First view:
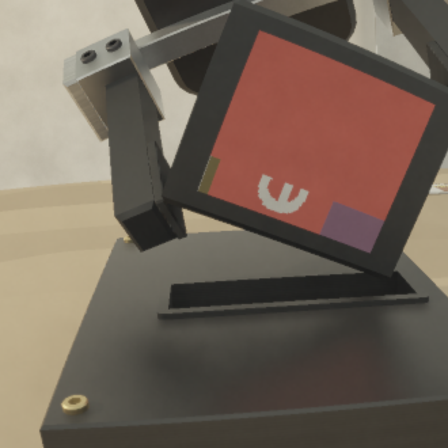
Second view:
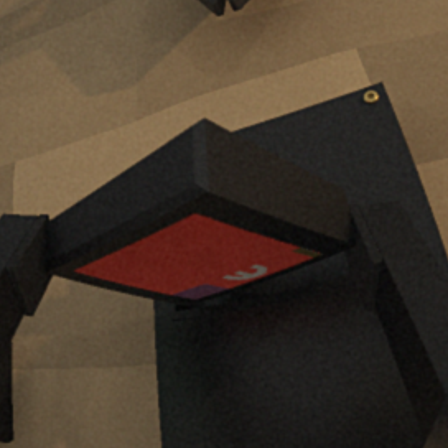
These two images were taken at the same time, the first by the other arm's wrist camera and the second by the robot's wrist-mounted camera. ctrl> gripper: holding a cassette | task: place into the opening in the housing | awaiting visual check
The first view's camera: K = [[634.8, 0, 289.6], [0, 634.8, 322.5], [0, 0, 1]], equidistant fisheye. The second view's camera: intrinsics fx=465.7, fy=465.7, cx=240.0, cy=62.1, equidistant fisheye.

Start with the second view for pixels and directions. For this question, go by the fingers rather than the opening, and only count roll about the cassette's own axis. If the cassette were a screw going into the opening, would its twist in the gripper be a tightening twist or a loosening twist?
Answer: It would be a loosening twist of 4 degrees.

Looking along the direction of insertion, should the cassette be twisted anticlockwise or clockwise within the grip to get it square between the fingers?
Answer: clockwise

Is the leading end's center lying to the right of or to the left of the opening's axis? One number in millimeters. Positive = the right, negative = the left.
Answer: 3.5

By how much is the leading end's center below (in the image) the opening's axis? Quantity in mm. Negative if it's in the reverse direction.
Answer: 1.4

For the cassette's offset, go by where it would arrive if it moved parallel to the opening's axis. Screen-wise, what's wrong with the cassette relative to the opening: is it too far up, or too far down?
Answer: It's too far down on the screen.

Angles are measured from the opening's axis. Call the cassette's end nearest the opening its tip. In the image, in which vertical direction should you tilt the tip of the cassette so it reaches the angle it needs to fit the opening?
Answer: Down

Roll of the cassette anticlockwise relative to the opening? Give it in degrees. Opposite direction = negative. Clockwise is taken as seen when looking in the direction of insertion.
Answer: -1

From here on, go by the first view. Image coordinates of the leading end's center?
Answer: (274, 234)

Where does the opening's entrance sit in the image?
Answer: (291, 288)

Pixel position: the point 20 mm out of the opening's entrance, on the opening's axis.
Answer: (290, 203)

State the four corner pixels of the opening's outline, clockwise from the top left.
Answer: (171, 284), (397, 271), (417, 293), (168, 309)

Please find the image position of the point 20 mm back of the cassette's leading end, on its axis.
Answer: (308, 153)

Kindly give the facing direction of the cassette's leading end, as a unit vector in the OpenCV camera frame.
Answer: [-0.37, 0.87, 0.33]

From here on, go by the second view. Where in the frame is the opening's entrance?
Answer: (265, 267)

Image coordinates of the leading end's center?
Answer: (262, 257)

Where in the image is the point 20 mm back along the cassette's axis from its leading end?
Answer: (203, 240)

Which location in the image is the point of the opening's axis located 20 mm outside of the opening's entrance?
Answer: (238, 244)

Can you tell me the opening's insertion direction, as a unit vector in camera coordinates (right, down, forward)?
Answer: [0.35, 0.63, 0.69]

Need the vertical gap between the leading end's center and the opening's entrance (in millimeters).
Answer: 12.5 mm

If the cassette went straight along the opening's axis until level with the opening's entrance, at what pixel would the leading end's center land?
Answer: (277, 270)

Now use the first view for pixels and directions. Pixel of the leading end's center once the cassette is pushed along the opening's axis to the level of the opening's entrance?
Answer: (276, 286)
